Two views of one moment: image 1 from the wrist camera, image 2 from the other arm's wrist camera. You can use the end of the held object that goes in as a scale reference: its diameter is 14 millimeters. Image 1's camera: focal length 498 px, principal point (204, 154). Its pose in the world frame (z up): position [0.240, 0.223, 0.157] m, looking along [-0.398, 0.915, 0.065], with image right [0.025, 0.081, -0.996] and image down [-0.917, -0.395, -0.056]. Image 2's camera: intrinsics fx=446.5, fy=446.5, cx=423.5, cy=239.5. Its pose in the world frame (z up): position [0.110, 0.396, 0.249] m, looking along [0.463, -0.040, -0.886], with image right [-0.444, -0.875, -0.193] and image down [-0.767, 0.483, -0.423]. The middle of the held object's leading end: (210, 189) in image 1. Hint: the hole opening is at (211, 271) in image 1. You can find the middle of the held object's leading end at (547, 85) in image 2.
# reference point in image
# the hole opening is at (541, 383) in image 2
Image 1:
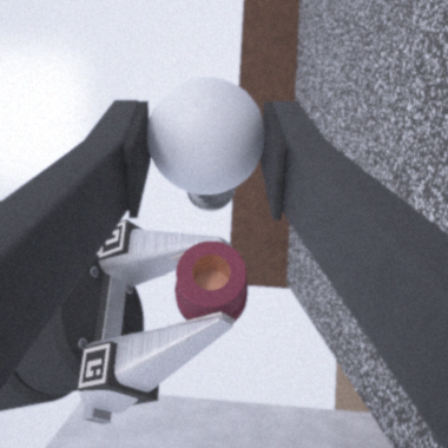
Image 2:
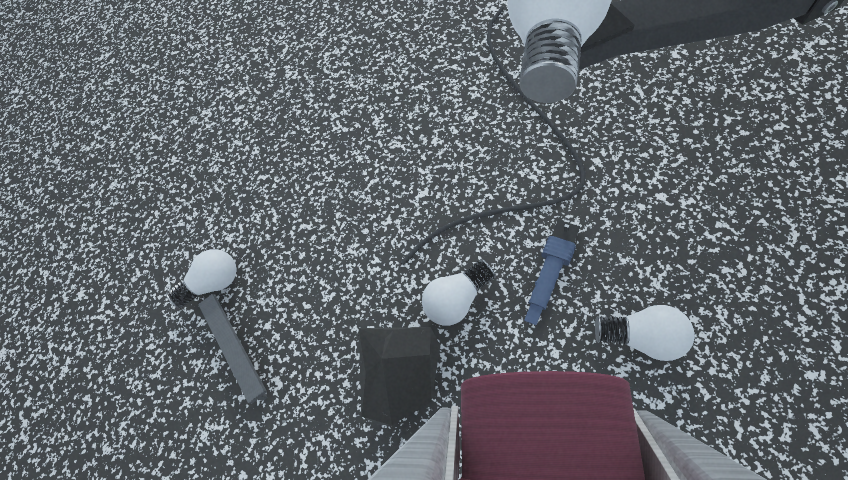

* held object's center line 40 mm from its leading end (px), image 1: (203, 113)
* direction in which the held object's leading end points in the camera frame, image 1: [0.05, 0.47, 0.88]
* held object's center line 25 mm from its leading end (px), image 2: (556, 10)
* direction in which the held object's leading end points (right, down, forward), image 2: [-0.20, 0.91, -0.37]
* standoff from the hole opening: 69.3 mm
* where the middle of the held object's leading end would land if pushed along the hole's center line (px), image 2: (584, 384)
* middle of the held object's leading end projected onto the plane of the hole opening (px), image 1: (212, 289)
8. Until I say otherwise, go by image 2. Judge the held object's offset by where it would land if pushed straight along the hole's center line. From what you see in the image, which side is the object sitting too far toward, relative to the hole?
The right
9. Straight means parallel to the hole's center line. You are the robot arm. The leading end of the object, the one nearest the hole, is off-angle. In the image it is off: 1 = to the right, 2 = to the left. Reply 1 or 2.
2
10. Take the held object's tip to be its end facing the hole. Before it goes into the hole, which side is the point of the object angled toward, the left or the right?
It's angled toward the left.
